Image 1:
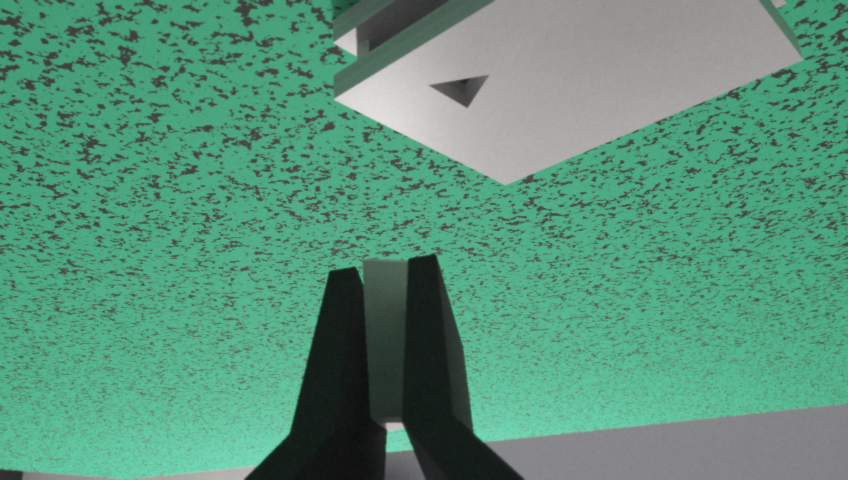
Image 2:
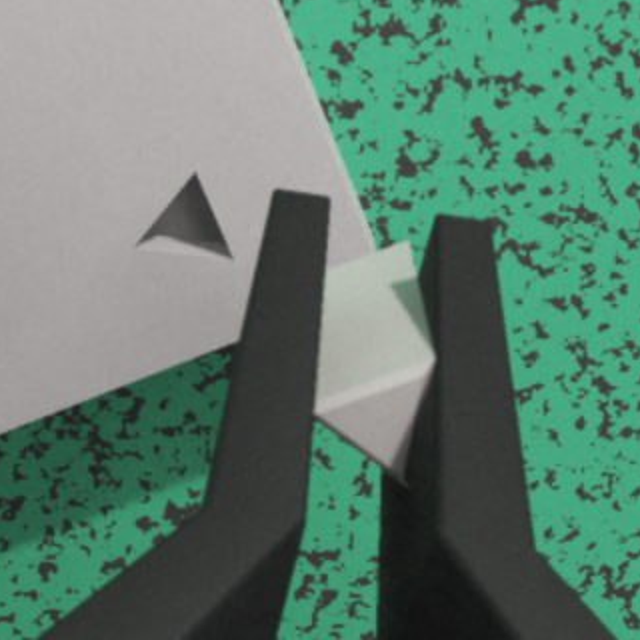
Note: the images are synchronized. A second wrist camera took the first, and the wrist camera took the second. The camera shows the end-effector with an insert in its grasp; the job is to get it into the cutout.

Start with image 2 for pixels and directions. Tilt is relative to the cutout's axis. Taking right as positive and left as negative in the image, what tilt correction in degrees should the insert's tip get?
-2°

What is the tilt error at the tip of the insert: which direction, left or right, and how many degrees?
Right, 2°

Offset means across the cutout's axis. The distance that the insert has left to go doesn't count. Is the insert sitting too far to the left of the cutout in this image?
No

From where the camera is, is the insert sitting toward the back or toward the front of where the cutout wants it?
front

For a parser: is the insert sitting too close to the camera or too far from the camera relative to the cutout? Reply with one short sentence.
It is too close to the camera.

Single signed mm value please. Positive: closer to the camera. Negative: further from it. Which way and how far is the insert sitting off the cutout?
2.2

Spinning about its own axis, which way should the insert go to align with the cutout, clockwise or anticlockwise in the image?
It should go anticlockwise.

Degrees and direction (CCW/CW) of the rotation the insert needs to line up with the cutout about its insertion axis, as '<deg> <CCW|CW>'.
31 CCW
